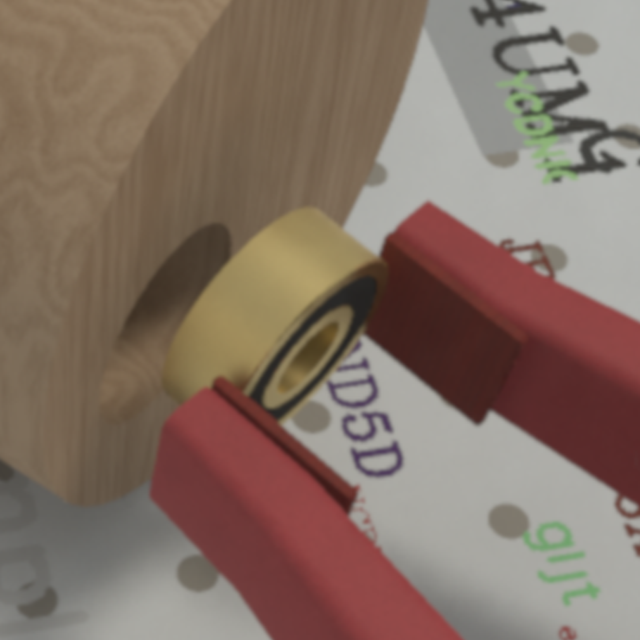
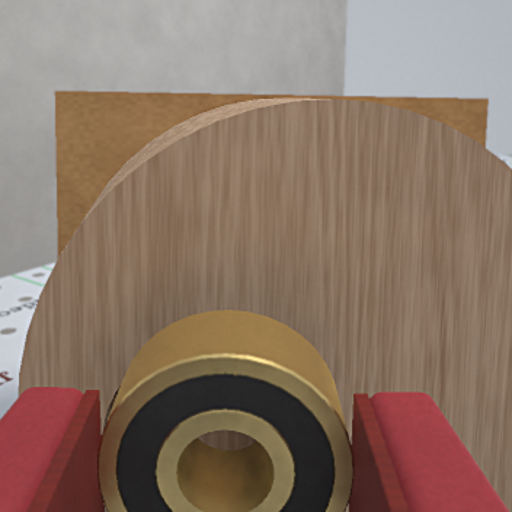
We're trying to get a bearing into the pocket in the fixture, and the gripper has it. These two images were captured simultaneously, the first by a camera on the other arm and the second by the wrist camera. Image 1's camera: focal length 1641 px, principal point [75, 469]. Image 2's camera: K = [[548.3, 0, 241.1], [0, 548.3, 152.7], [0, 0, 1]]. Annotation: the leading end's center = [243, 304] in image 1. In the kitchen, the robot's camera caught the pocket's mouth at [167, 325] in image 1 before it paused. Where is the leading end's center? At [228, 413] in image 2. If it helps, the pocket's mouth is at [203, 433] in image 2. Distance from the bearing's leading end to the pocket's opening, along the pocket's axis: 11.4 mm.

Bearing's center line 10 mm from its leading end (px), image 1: [292, 344]
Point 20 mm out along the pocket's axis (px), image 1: [272, 386]
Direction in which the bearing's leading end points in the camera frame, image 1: [-0.70, -0.64, 0.32]
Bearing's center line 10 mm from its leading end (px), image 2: [226, 457]
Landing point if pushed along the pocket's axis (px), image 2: [221, 378]
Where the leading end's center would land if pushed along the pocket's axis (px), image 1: [183, 270]
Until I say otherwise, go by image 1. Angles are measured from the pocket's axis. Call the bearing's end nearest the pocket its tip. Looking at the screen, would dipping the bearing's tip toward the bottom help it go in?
Yes
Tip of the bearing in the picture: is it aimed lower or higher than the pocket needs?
higher
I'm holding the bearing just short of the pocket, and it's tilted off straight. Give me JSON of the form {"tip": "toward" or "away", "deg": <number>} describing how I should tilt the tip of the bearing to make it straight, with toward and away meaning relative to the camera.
{"tip": "toward", "deg": 2}
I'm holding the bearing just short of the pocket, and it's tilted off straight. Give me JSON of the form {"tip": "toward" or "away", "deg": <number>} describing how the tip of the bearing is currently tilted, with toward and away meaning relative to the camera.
{"tip": "away", "deg": 2}
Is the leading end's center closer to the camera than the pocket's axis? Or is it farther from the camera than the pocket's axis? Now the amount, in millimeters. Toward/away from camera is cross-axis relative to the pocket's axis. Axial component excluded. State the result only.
Closer, 7 mm
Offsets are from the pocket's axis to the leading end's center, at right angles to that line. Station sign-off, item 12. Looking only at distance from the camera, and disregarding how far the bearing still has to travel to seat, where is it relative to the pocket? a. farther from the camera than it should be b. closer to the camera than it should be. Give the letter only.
b
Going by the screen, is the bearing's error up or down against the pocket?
The error is up on the screen.
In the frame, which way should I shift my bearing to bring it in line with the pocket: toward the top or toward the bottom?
bottom
